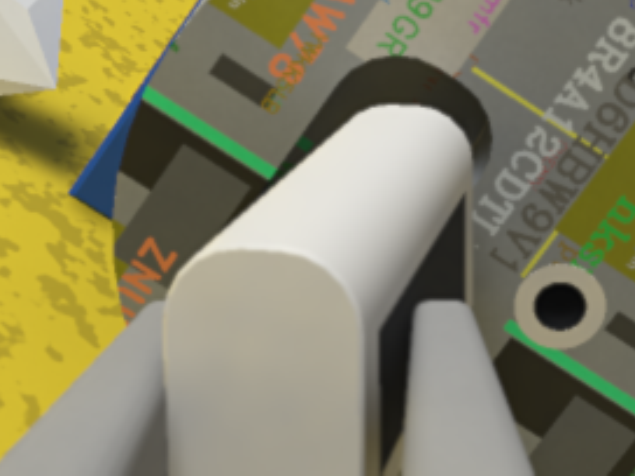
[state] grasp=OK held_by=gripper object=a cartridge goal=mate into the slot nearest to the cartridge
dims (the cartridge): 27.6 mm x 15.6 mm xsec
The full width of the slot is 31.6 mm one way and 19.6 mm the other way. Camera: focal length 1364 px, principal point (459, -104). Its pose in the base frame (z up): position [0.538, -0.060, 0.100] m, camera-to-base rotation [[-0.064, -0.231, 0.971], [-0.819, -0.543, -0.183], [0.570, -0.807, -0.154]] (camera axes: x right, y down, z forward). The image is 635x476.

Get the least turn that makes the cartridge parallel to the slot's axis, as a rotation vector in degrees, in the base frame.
[0, 0, 12]
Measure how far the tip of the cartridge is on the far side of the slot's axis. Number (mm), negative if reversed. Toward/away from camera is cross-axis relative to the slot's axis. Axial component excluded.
2.7
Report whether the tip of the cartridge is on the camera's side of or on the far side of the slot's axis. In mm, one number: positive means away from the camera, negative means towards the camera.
2.7
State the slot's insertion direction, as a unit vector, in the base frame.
[1.00, -0.08, 0.00]
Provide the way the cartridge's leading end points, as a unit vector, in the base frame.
[0.96, -0.29, -0.01]
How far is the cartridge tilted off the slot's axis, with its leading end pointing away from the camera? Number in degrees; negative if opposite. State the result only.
6
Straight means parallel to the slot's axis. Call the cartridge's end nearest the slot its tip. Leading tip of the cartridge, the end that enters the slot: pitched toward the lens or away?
Away
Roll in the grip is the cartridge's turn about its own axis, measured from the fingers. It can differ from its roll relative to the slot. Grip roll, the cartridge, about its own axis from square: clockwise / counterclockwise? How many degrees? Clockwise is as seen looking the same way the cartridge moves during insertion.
0°
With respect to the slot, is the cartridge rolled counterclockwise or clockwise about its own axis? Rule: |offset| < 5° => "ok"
counterclockwise
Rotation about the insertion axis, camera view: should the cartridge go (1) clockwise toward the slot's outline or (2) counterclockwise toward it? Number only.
1
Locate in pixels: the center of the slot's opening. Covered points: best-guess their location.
(371, 184)
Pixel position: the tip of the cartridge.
(404, 227)
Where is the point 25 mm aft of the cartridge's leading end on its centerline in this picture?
(346, 307)
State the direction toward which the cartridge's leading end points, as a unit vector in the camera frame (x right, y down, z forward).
[0.17, -0.06, 0.98]
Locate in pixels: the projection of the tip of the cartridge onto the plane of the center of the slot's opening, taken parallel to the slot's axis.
(405, 210)
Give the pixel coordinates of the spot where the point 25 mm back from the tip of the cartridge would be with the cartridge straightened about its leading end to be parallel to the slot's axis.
(393, 342)
